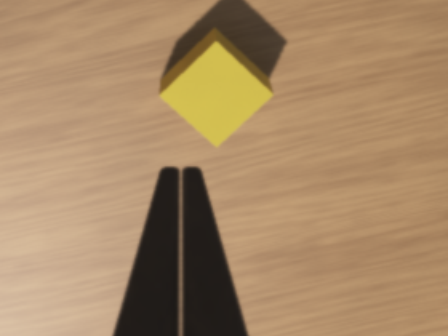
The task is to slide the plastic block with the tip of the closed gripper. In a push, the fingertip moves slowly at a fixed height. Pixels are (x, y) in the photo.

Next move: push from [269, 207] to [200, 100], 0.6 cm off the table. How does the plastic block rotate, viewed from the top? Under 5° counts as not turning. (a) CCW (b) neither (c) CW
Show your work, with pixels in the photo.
In the photo, it goes mostly up.
The center of mass is at [215, 87].
The push's line passes left of the center of mass.
Pushing up, left of the center of mass, turns it clockwise.
Answer: c
